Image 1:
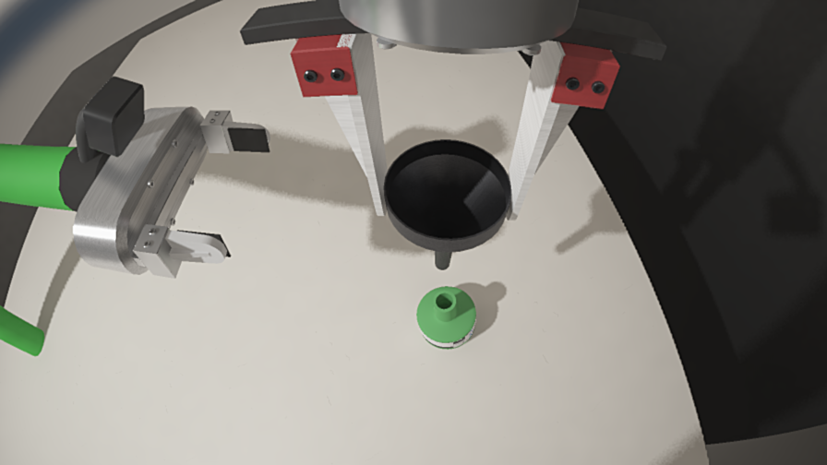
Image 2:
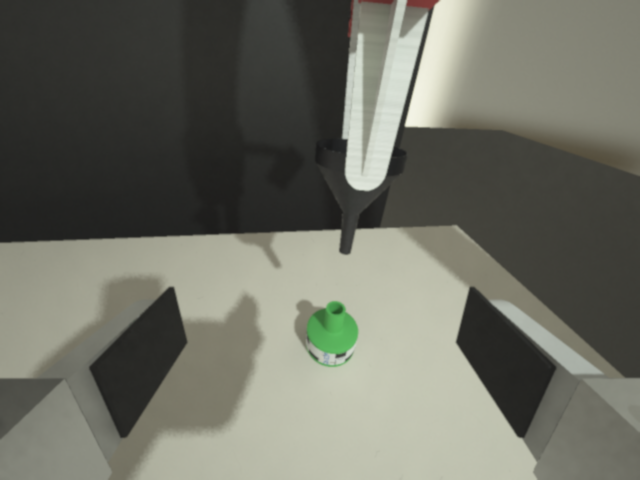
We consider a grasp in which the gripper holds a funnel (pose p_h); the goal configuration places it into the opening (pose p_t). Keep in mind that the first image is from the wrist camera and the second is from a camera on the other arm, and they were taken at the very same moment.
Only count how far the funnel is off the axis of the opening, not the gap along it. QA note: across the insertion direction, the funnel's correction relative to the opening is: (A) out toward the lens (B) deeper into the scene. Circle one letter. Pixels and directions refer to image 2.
A
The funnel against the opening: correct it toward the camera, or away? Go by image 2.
toward the camera
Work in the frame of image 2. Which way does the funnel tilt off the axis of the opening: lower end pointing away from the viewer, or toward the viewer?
toward
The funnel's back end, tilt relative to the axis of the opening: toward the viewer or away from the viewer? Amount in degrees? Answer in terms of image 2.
away, 5.5°
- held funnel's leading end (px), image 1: (442, 263)
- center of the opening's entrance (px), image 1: (444, 301)
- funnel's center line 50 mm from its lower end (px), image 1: (445, 218)
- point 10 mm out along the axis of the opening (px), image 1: (443, 296)
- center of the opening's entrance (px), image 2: (335, 308)
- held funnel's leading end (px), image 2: (344, 251)
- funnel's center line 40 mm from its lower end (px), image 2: (352, 202)
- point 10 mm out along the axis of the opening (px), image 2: (337, 301)
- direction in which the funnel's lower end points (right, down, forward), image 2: [-0.09, 0.86, 0.50]
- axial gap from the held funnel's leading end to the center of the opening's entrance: 63 mm
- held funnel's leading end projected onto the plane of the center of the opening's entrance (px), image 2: (335, 306)
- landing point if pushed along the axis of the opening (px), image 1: (447, 301)
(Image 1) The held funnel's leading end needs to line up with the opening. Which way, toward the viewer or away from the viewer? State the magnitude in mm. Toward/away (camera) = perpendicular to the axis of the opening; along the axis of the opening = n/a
0 mm
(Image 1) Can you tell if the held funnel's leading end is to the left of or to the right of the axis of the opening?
right
